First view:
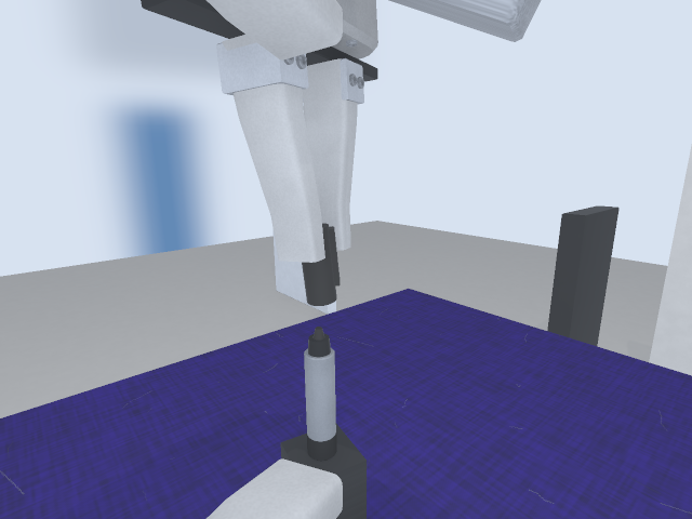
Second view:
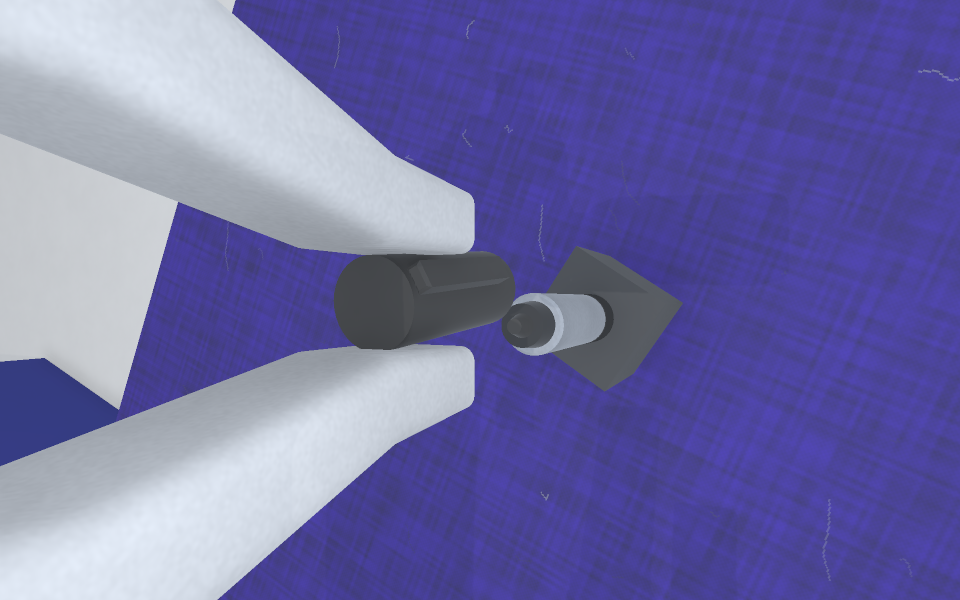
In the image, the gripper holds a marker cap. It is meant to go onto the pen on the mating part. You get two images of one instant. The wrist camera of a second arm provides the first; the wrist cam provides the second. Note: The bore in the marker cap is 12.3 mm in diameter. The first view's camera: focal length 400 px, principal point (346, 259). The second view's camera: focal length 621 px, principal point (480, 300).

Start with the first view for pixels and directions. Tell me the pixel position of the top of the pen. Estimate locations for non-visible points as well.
(318, 328)
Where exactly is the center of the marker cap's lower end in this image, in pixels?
(322, 300)
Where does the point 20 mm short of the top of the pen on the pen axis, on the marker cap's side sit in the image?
(317, 287)
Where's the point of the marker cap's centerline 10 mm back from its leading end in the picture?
(319, 280)
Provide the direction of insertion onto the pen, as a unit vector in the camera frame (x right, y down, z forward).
[0.01, 0.97, 0.25]
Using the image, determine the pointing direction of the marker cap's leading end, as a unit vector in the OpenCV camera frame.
[0.10, 0.95, 0.29]
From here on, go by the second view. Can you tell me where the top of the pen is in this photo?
(514, 326)
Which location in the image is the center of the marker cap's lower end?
(482, 287)
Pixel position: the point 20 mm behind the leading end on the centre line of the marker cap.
(429, 295)
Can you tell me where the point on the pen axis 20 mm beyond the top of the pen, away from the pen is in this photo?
(475, 330)
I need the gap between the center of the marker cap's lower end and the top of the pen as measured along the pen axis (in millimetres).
11
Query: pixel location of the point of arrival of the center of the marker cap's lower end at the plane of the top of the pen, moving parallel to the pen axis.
(502, 288)
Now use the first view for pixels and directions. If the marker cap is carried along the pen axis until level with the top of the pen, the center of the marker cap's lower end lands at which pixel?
(322, 320)
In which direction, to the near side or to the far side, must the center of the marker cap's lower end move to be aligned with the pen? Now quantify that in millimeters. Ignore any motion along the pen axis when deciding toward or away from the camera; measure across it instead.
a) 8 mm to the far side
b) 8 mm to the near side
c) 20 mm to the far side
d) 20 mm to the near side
b
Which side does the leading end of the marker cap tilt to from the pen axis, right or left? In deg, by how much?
5 degrees right
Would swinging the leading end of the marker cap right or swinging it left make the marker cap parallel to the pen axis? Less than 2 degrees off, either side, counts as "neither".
left
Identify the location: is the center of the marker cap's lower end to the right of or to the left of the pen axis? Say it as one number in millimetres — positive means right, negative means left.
2
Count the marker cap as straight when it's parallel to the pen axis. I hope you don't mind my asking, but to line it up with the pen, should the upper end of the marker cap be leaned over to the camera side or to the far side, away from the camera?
Far side
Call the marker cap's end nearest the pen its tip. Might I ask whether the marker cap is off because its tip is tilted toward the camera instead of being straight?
No
